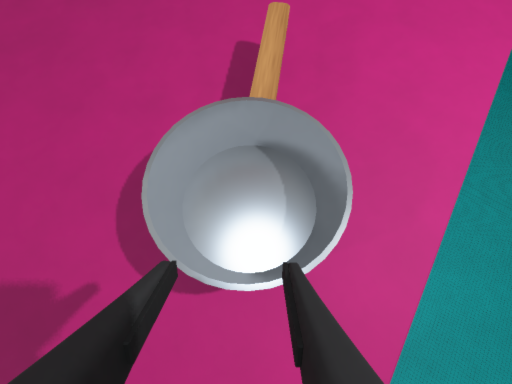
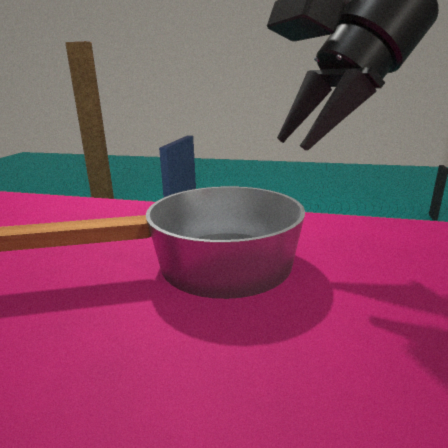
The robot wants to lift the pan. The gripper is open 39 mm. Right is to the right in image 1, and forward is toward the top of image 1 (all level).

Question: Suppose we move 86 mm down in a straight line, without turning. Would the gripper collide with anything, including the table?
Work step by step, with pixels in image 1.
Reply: Path of the gripper's tip: (229, 268) to (242, 276)
Height above the table: 111 mm to 24 mm
After 53 mm, a finger hits the pan at (204, 278).
Answer: Yes
